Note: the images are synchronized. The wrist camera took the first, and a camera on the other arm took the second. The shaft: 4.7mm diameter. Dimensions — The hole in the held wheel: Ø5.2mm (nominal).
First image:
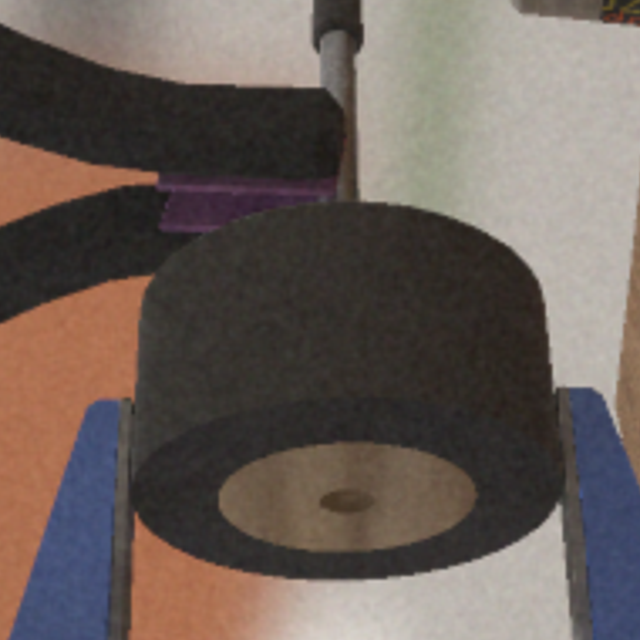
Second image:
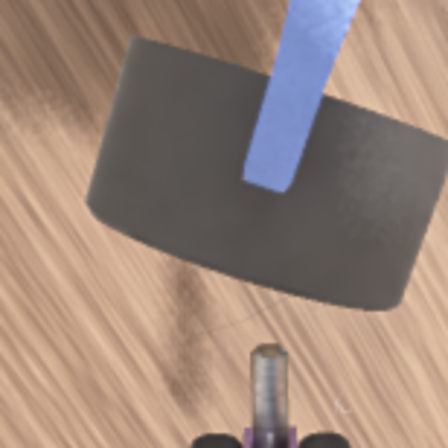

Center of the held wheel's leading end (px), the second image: (243, 256)
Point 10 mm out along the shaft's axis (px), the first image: (339, 333)
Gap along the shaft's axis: 11.0 mm
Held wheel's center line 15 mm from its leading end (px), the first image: (346, 454)
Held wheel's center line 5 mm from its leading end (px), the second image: (255, 216)
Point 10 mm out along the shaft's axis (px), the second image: (268, 264)
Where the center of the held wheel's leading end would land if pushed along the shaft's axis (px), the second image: (244, 345)
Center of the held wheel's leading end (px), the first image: (342, 316)
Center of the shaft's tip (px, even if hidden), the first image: (339, 271)
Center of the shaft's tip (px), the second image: (269, 345)

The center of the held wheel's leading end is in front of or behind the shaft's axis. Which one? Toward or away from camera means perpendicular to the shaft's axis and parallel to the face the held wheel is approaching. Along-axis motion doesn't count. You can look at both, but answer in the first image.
In front
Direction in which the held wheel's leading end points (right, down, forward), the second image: [-0.31, 0.93, 0.22]
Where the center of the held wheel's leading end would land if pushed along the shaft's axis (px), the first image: (341, 248)

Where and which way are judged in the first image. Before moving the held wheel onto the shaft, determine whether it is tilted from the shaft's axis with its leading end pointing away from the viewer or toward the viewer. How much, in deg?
Toward, 18.5 degrees

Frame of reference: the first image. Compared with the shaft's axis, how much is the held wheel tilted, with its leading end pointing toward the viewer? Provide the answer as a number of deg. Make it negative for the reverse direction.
+18.5

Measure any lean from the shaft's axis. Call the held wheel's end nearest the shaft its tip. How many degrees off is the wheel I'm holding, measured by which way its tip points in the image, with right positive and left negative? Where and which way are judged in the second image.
-18.6°

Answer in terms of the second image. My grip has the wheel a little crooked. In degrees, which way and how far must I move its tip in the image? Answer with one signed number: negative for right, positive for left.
-18.6°
